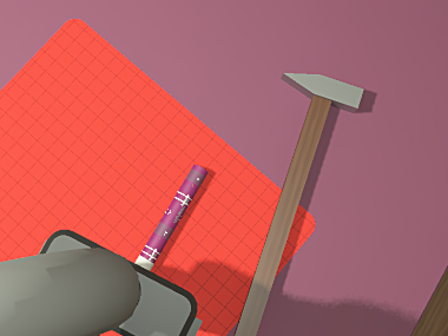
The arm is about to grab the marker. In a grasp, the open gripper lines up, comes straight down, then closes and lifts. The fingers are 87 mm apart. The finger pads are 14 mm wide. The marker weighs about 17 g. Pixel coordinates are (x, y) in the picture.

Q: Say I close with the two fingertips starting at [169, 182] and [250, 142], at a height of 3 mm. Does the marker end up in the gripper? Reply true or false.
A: false
